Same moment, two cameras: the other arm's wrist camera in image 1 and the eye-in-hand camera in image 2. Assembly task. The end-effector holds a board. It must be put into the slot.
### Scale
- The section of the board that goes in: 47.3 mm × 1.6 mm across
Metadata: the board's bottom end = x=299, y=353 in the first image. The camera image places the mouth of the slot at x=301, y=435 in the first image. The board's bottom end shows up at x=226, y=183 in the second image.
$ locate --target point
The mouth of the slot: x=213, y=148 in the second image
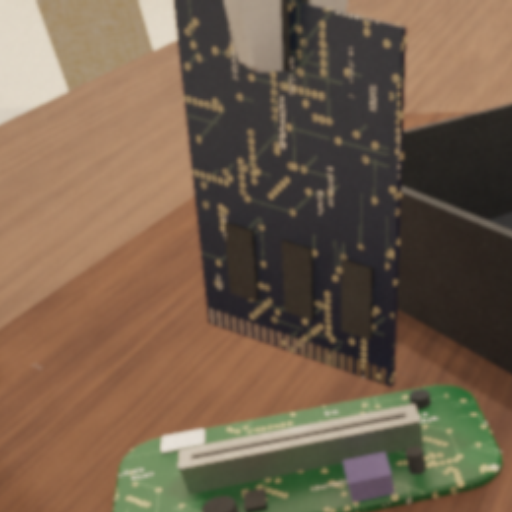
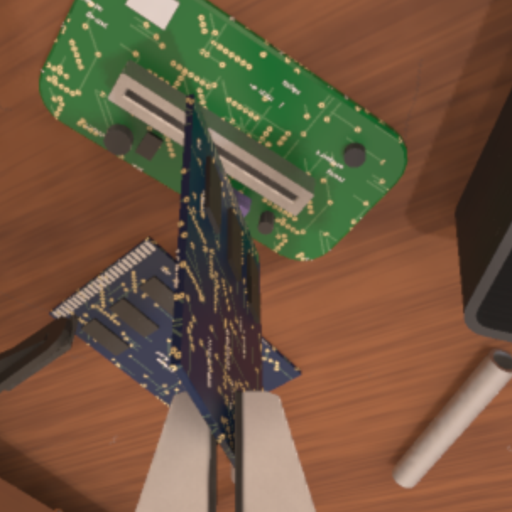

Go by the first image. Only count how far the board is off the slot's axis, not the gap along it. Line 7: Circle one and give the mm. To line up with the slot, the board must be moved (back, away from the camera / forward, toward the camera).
Forward, toward the camera, 4.4 mm
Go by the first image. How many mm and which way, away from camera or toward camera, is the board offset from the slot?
4.4 mm away from the camera.
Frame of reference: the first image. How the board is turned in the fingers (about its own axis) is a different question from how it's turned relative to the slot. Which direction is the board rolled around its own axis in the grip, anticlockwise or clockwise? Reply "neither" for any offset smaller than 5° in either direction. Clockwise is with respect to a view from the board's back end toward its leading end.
anticlockwise
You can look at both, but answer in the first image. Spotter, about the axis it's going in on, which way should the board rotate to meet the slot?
Counterclockwise
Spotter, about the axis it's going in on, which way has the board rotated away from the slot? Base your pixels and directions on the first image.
Clockwise
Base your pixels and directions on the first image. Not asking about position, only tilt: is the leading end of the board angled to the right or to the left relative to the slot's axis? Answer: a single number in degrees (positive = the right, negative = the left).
-10
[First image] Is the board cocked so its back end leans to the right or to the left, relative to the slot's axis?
right
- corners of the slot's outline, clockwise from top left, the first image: x=193, y=454, x=403, y=412, x=405, y=416, x=193, y=458
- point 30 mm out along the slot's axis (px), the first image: x=267, y=310
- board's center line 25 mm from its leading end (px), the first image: x=294, y=240
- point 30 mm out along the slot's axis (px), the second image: x=191, y=222
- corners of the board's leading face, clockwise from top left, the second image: x=187, y=96, x=194, y=94, x=259, y=254, x=252, y=256
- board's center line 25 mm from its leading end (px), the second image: x=226, y=266
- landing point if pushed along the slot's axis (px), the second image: x=237, y=142
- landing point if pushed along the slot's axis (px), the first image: x=316, y=421
